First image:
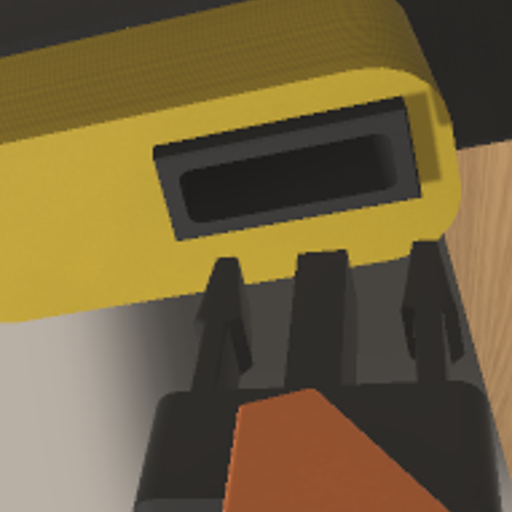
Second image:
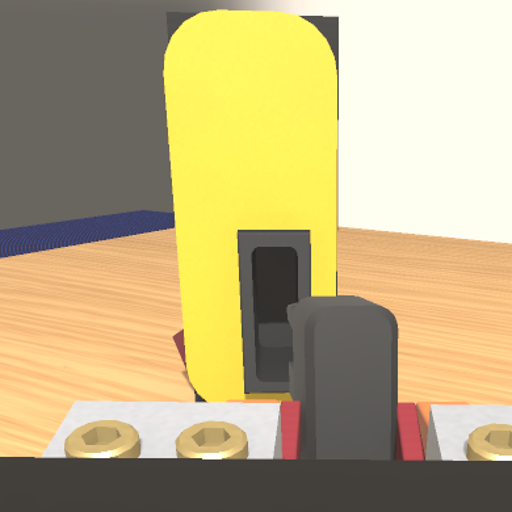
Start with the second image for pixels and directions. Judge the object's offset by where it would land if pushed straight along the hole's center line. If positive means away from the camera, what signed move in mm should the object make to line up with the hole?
-2.7 mm
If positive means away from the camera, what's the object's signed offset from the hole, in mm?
+2.7 mm
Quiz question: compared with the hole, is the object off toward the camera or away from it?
Away from it
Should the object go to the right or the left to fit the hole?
It should go to the left.
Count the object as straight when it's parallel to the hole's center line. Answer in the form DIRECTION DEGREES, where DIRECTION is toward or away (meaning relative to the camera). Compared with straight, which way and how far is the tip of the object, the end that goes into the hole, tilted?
away 9
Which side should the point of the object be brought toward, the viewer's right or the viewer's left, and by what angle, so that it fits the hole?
The viewer's right, 5°
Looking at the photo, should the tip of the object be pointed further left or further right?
It should be pointed further right.
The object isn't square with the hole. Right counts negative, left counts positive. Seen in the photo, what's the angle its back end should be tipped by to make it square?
5°
